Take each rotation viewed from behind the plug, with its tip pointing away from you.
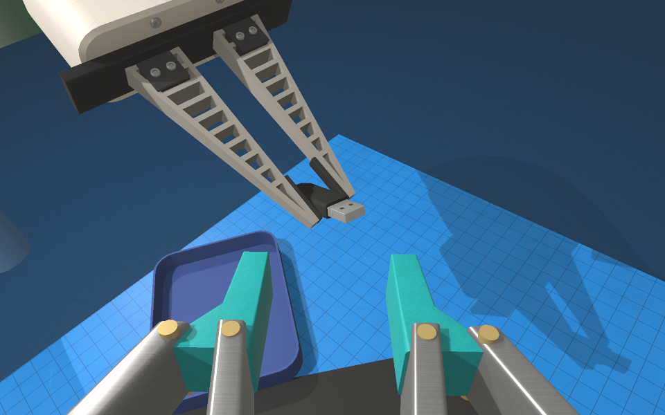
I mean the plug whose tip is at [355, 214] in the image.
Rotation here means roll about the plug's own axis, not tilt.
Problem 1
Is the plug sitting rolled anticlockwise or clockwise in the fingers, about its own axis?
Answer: anticlockwise
